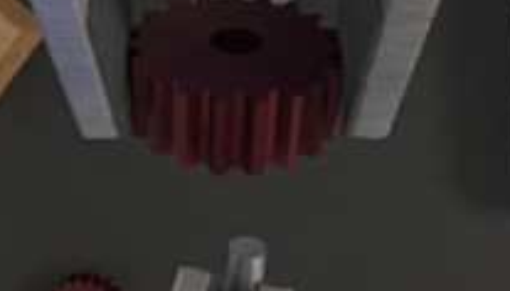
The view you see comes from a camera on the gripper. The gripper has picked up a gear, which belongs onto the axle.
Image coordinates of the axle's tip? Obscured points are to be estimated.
(247, 247)
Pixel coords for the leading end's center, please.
(232, 111)
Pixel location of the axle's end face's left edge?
(229, 245)
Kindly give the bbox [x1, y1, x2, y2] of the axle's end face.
[229, 236, 266, 258]
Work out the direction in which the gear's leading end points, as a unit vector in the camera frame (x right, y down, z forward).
[-0.04, 0.77, 0.63]
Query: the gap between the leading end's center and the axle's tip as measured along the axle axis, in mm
27 mm
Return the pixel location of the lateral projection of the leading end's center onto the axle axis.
(262, 113)
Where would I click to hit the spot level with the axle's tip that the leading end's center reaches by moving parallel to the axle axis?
(220, 245)
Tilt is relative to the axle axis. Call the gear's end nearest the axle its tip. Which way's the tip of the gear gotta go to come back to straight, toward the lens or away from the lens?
Toward
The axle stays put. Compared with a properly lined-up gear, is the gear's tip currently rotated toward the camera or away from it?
The tip is rotated 6.5° away from the camera.
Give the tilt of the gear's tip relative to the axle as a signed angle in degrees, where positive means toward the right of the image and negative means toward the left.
+1.7°
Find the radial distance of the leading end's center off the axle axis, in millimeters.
5 mm
